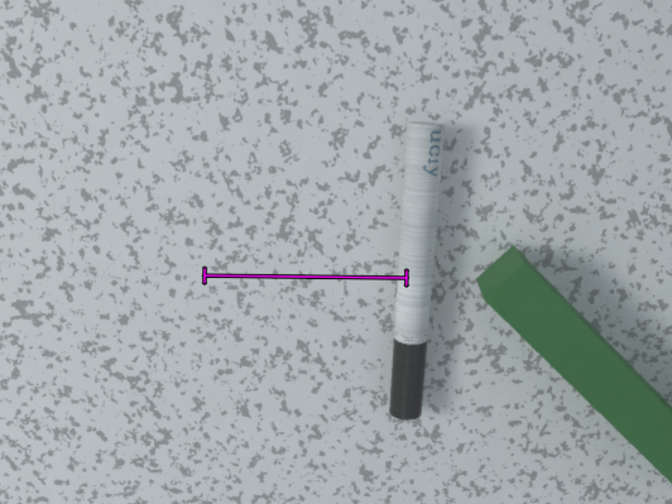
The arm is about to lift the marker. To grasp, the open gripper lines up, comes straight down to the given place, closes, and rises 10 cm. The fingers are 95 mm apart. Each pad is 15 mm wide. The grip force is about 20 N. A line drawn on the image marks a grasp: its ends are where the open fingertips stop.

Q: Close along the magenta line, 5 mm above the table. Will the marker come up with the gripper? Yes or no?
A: No
